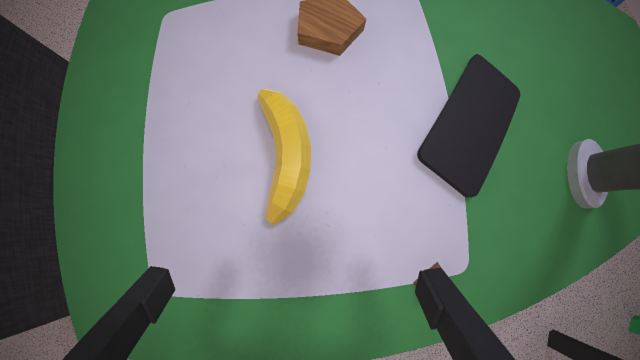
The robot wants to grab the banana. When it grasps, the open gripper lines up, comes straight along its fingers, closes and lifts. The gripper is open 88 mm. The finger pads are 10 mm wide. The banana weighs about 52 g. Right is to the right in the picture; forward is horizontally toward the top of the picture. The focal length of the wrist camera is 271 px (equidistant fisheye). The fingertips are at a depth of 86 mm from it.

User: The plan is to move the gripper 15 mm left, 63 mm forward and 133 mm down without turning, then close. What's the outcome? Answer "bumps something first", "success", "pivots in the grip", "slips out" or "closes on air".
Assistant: success

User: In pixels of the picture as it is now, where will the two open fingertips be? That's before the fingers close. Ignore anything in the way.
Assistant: (237, 166) and (340, 164)

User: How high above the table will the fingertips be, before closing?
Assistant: 11 mm
